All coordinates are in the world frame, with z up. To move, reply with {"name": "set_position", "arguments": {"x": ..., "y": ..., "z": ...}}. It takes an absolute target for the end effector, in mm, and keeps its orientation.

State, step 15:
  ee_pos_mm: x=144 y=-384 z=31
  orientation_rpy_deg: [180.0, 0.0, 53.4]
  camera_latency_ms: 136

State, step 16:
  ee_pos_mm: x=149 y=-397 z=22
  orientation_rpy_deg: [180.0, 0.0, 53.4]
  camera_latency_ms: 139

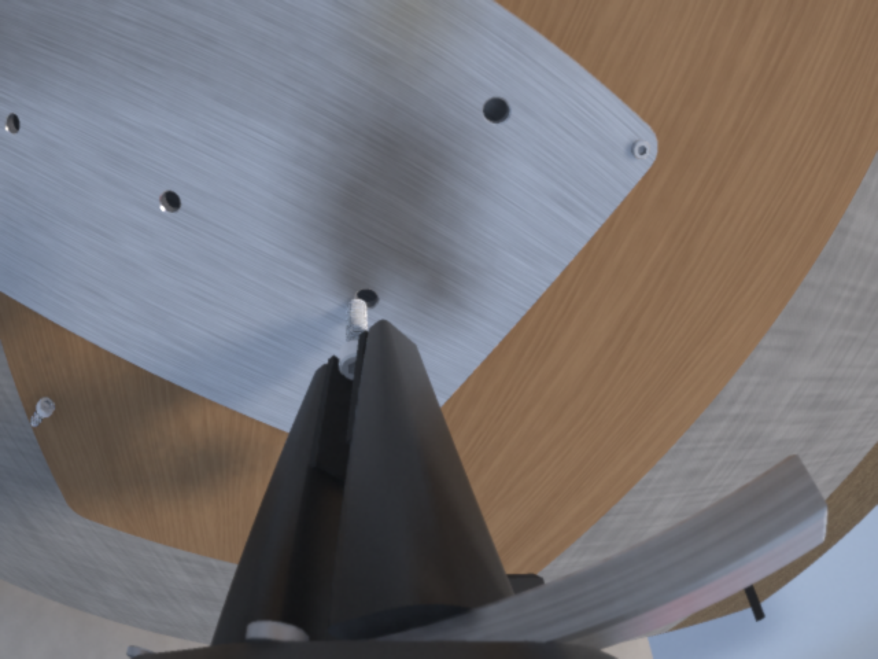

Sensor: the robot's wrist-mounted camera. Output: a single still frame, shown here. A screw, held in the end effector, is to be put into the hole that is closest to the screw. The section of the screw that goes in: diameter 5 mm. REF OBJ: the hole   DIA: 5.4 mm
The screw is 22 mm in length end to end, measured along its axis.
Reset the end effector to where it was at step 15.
{"name": "set_position", "arguments": {"x": 144, "y": -384, "z": 31}}
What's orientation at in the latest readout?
[180.0, 0.0, 53.4]
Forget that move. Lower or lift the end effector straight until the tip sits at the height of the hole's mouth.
{"name": "set_position", "arguments": {"x": 149, "y": -397, "z": 22}}
